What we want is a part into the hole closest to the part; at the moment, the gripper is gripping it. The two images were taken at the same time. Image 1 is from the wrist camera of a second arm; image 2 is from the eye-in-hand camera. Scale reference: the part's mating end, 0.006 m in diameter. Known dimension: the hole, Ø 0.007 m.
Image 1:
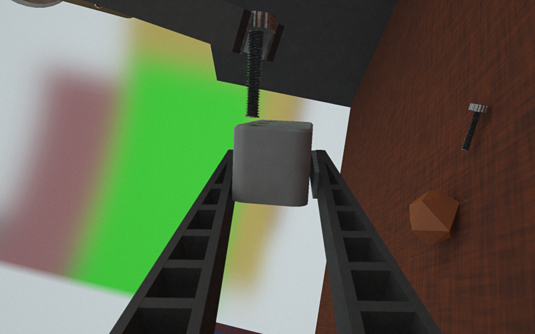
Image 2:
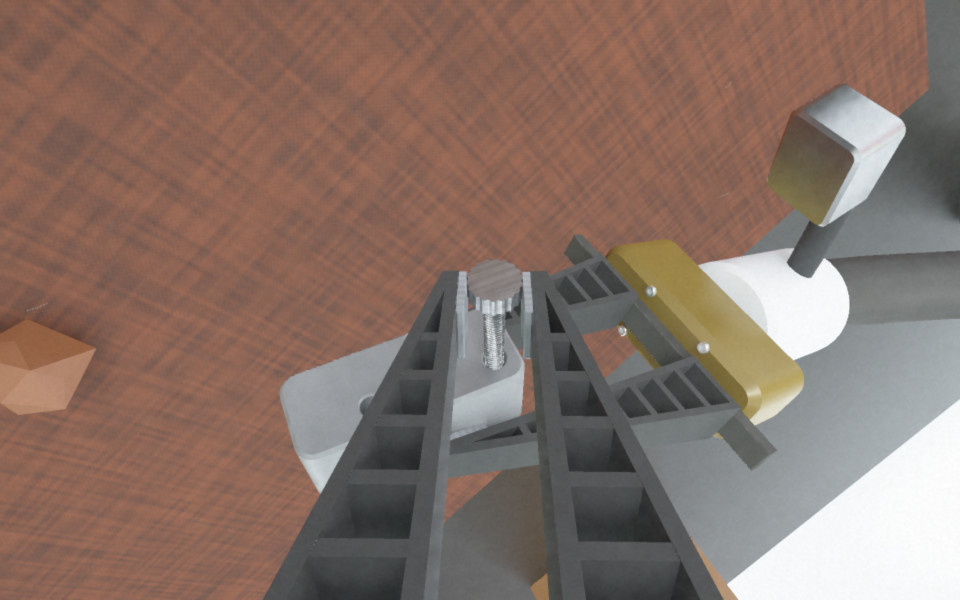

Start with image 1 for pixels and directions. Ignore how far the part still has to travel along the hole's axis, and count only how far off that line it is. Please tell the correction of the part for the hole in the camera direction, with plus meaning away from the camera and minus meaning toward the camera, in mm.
-1.9 mm
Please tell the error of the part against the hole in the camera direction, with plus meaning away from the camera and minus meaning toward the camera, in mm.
+1.9 mm
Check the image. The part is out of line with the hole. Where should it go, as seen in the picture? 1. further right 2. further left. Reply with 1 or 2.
1
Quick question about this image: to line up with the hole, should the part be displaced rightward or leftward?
It should be displaced rightward.
